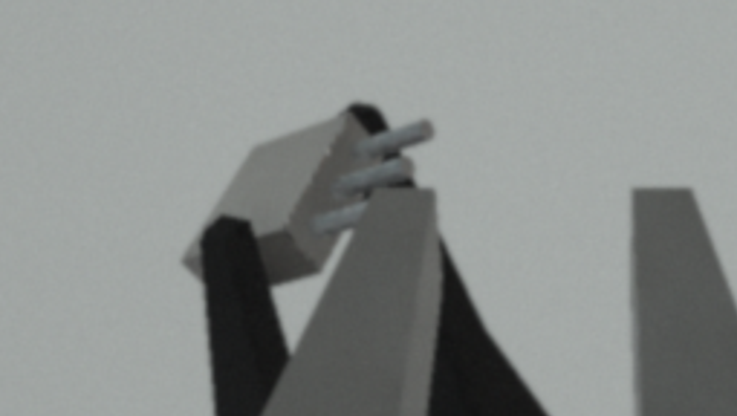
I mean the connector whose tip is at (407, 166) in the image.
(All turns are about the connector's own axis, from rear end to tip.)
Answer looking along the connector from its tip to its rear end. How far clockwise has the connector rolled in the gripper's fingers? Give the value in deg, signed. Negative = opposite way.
-12.3
